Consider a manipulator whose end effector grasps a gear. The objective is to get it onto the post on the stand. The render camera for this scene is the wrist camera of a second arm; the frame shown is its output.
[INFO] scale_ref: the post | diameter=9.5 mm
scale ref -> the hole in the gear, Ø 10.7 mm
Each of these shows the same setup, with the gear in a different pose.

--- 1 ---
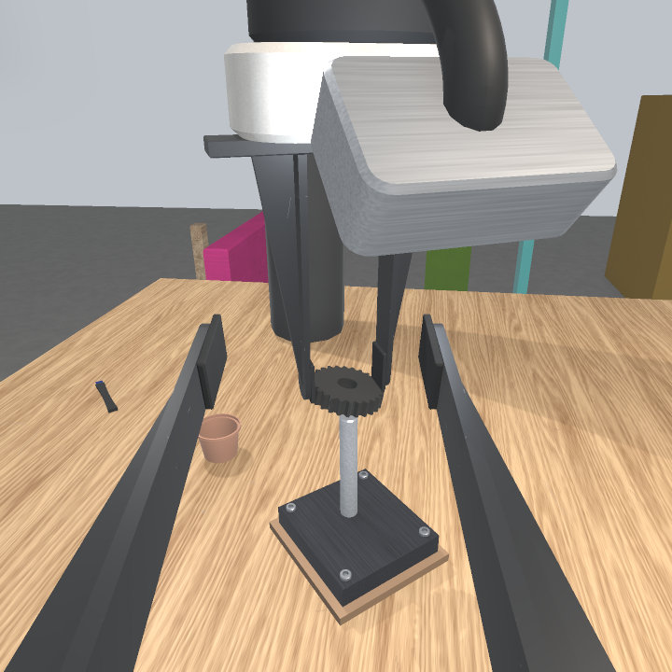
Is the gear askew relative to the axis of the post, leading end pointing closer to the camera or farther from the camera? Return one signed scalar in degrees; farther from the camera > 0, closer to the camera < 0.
-1
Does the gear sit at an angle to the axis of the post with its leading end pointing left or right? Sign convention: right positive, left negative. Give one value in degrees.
-11
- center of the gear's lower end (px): (344, 397)
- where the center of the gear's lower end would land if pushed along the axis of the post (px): (344, 415)

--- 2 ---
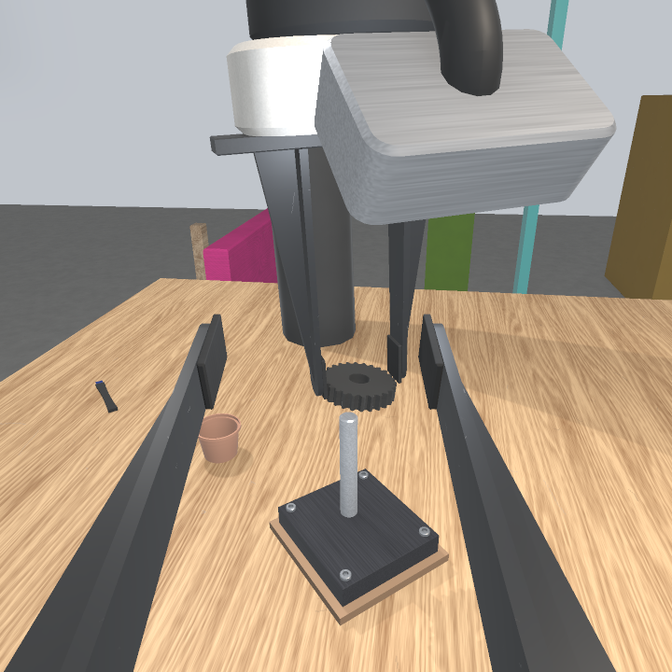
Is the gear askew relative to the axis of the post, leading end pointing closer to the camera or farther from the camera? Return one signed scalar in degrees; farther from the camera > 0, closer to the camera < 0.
-2
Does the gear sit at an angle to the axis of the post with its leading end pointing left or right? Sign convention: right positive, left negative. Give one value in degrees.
-6
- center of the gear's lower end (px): (357, 392)
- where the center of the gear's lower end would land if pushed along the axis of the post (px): (357, 414)

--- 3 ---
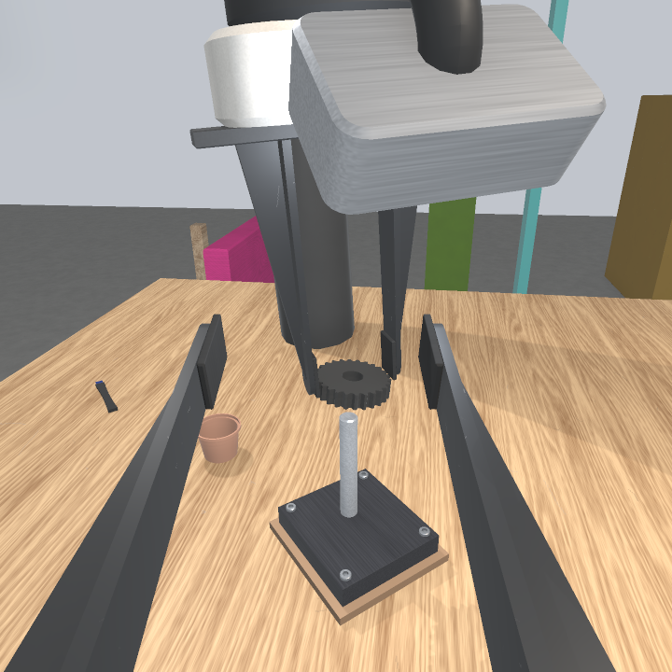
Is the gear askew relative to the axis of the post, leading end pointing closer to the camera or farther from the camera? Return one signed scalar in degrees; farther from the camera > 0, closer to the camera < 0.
-1
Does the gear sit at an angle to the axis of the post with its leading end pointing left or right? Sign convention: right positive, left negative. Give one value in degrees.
-5
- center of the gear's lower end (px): (351, 390)
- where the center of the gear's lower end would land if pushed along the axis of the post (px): (351, 419)

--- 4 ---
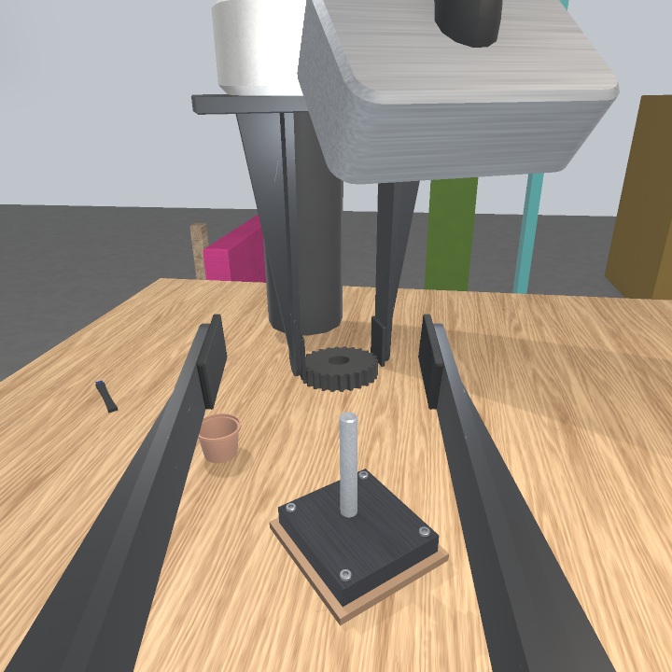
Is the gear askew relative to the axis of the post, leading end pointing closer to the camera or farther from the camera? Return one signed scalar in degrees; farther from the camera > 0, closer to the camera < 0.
-5
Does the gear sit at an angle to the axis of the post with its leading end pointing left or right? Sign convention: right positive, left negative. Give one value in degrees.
2
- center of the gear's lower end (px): (339, 375)
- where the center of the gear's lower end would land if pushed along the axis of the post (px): (339, 418)

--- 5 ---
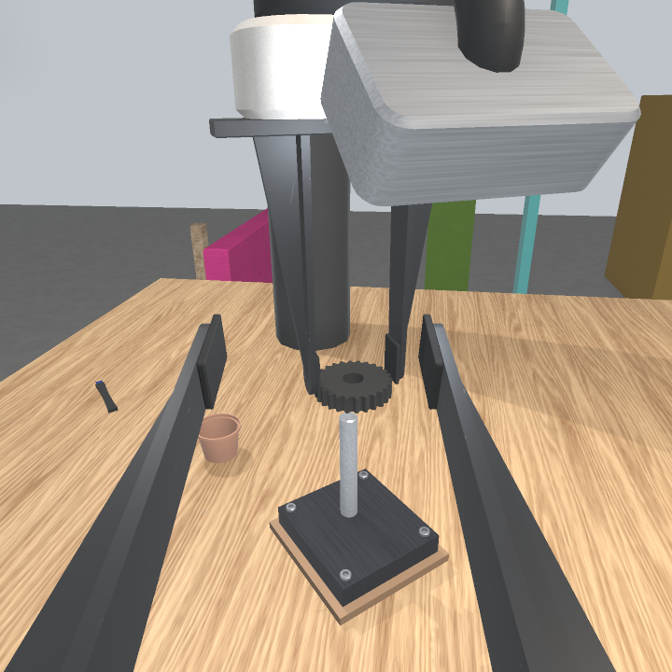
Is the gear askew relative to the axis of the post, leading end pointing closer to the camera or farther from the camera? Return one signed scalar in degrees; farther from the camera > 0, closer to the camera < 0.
0
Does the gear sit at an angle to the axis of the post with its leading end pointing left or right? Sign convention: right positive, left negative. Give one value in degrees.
0
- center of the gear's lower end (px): (353, 392)
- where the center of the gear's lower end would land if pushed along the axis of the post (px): (353, 421)

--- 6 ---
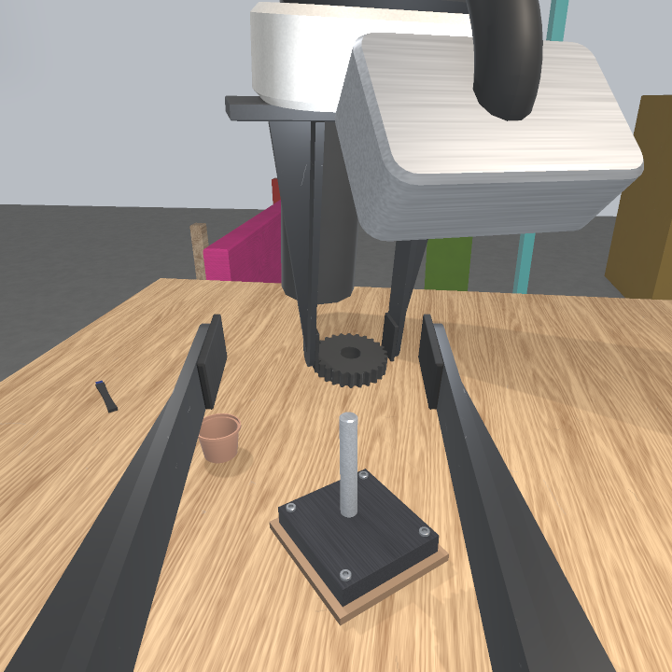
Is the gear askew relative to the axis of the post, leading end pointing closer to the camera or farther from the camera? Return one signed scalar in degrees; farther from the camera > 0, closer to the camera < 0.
7
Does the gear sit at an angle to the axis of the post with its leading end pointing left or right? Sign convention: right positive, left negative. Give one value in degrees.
-4
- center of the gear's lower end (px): (349, 365)
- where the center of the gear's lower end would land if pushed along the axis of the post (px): (349, 405)

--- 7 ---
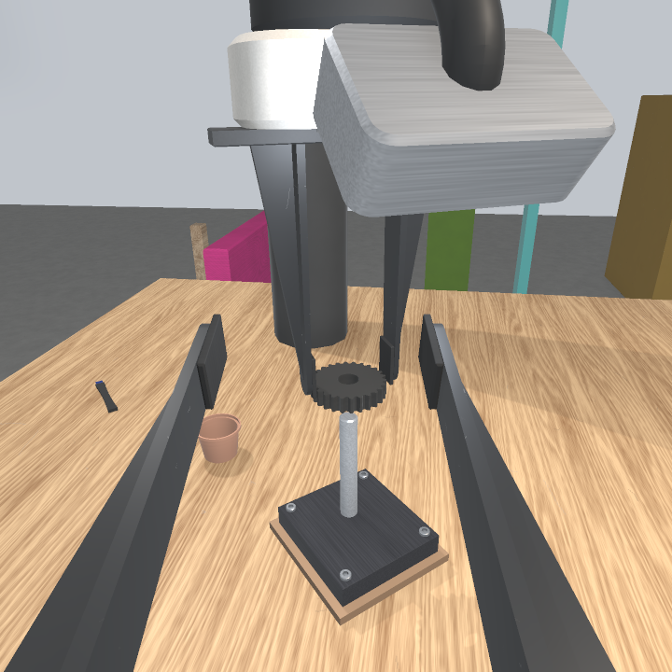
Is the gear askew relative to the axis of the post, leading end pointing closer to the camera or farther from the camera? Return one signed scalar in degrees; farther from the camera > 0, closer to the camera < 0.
0
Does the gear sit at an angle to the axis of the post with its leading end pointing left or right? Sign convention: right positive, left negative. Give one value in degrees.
0
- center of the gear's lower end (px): (348, 393)
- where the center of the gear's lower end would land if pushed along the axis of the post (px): (348, 416)

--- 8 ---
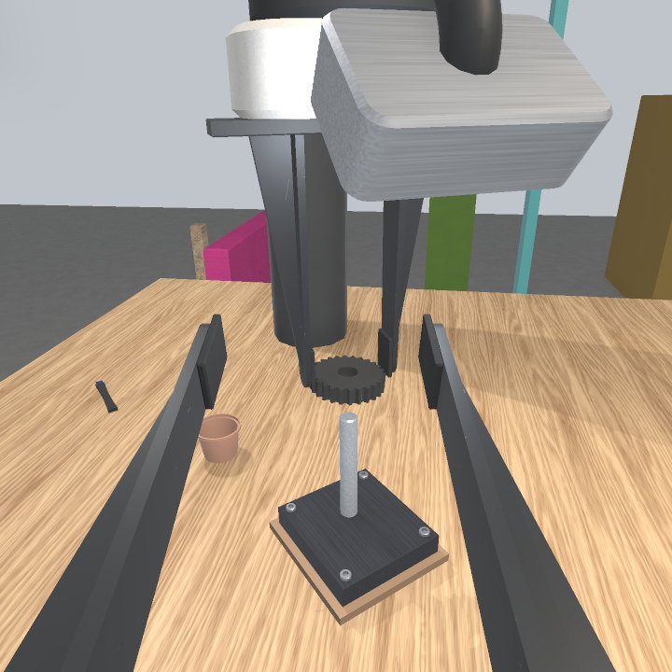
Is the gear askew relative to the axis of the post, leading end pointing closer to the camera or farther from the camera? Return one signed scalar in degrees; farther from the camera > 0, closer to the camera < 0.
-1
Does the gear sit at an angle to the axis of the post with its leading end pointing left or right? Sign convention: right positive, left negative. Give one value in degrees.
-3
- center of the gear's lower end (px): (346, 385)
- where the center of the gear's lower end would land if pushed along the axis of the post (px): (347, 414)
